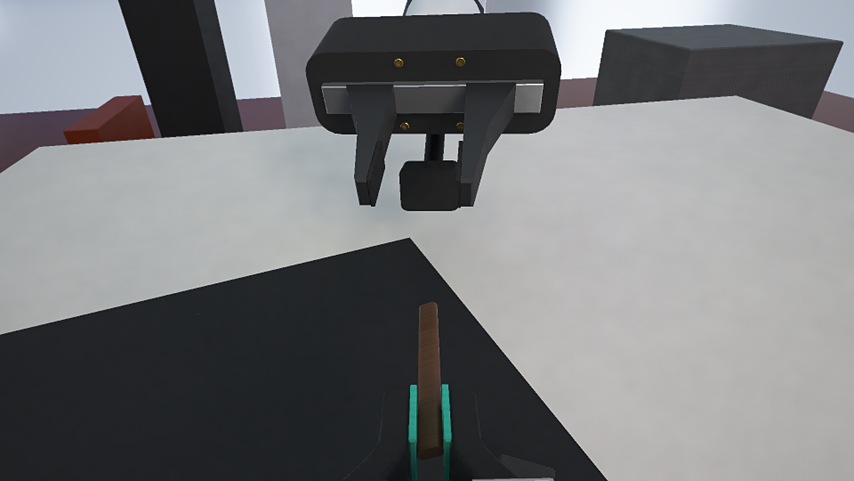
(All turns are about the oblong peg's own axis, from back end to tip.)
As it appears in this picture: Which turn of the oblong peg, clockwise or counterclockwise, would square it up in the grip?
Clockwise
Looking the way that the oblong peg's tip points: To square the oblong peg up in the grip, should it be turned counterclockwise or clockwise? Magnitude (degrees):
Clockwise, 19.0°
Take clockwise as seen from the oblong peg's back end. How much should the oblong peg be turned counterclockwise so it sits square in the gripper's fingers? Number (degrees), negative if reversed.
-19.0
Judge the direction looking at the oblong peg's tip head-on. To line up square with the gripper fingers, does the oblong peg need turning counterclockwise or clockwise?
Counterclockwise
